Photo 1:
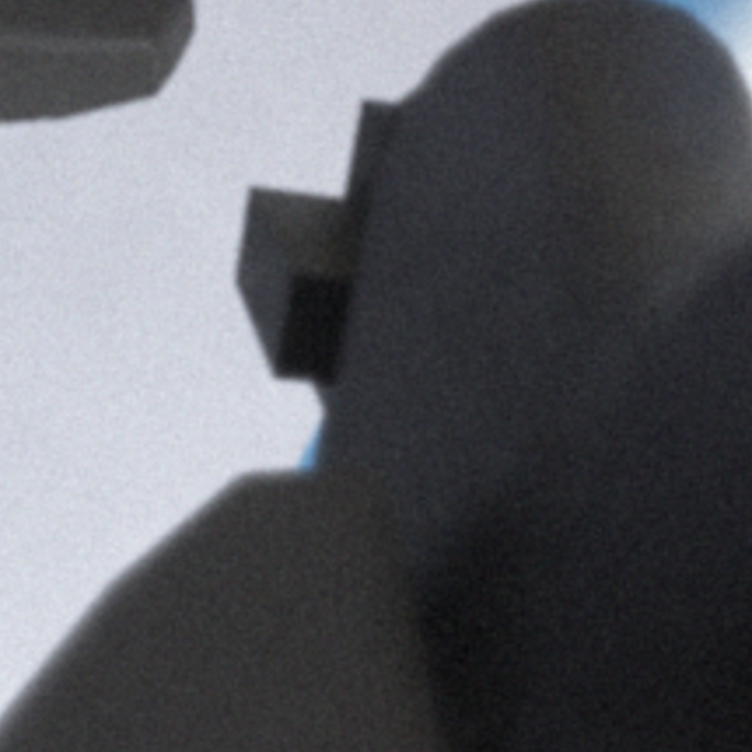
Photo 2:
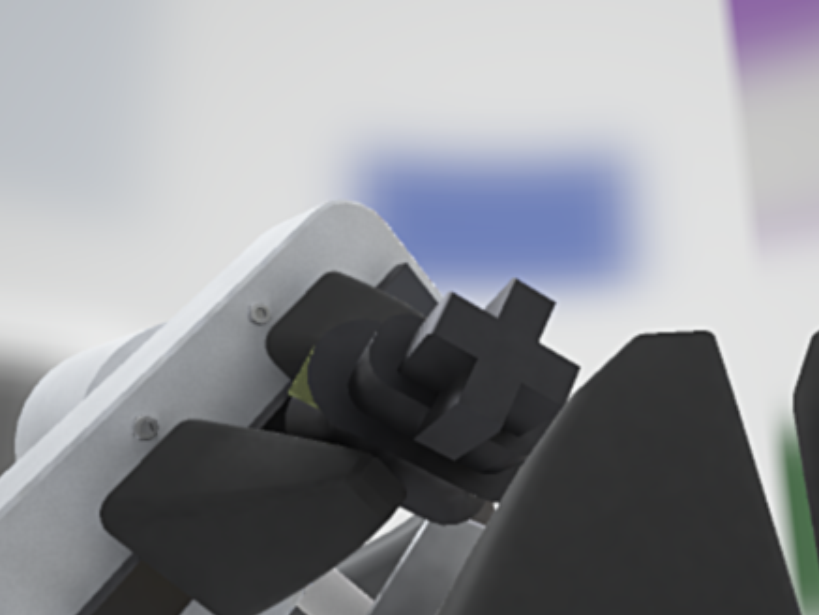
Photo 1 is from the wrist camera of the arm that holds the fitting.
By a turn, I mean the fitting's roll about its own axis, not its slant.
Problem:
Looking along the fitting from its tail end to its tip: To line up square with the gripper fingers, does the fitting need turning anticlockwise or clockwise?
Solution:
Anticlockwise
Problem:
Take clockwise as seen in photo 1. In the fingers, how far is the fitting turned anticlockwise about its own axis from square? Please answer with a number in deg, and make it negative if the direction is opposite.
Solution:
-11
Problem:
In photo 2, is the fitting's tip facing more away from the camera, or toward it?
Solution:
Toward
